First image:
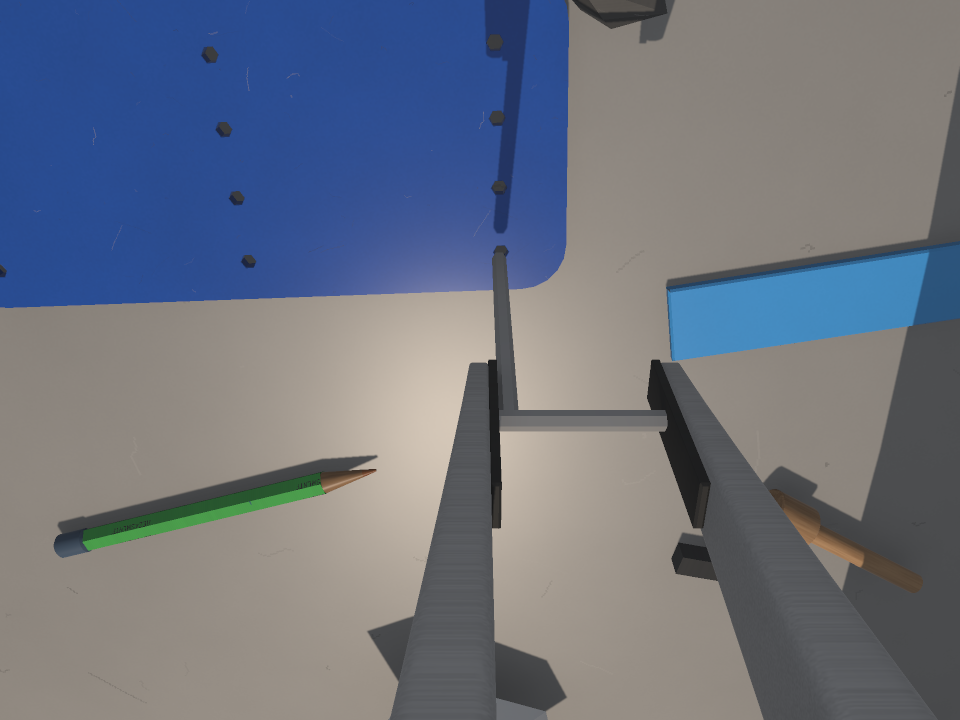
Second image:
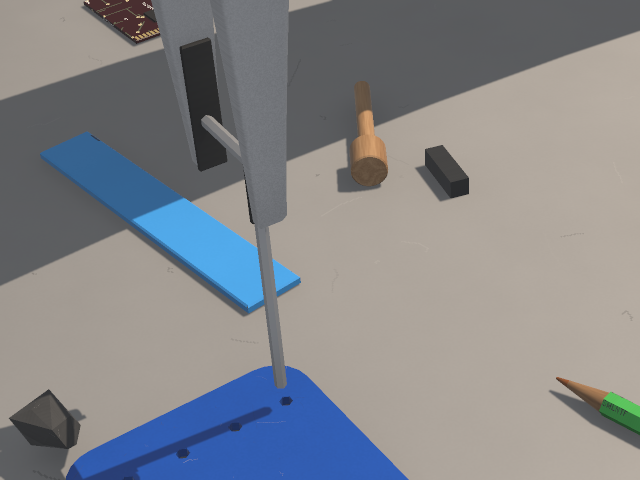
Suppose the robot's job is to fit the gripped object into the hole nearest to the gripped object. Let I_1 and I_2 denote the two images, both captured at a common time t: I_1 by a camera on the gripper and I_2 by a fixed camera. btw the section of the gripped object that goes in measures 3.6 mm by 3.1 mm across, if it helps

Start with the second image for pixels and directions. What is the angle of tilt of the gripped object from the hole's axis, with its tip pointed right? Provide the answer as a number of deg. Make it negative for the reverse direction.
0
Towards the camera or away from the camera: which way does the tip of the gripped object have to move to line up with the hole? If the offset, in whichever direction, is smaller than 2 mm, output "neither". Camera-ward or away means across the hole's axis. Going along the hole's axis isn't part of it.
neither
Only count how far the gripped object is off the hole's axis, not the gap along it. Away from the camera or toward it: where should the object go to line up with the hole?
Away from it
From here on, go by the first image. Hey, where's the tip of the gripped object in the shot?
[499, 257]
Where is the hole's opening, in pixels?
[501, 252]
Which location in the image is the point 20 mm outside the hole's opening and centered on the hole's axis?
[503, 282]
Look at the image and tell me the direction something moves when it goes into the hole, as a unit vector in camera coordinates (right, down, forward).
[0.00, -0.48, 0.88]
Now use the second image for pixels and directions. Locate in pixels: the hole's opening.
[285, 400]
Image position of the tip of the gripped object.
[280, 385]
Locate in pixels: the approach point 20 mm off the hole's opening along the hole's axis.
[279, 349]
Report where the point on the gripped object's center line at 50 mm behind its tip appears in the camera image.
[264, 246]
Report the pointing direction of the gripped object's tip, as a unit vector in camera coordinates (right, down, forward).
[0.07, 0.80, 0.60]
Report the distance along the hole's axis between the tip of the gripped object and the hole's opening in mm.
7.6 mm
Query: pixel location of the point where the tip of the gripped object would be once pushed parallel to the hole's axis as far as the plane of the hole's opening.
[283, 404]
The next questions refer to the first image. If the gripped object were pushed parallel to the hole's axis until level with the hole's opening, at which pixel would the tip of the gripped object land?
[498, 247]
